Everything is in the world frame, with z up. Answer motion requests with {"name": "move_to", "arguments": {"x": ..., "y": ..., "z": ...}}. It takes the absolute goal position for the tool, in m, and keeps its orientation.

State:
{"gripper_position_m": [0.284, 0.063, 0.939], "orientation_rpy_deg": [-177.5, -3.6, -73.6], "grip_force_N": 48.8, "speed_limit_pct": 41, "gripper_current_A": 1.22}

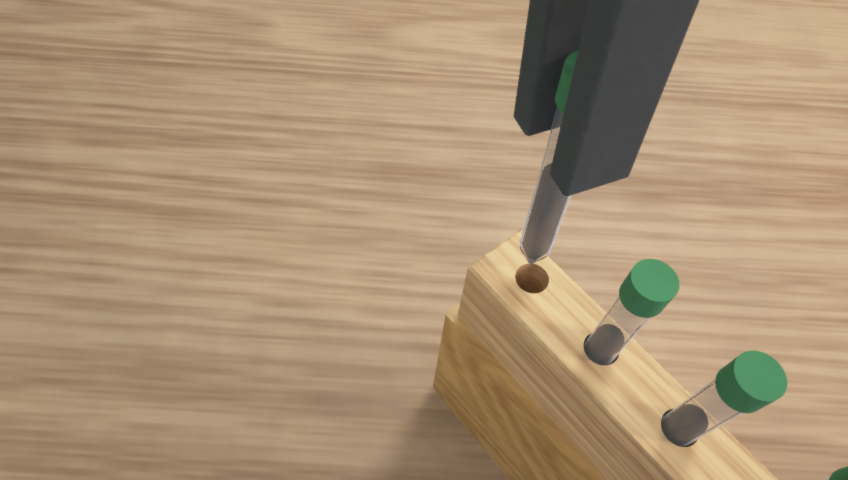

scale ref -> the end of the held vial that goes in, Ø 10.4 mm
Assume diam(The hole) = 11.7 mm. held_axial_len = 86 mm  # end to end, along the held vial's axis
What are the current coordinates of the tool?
[0.284, 0.063, 0.939]

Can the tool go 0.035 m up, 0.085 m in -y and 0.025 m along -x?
{"name": "move_to", "arguments": {"x": 0.259, "y": -0.022, "z": 0.974}}
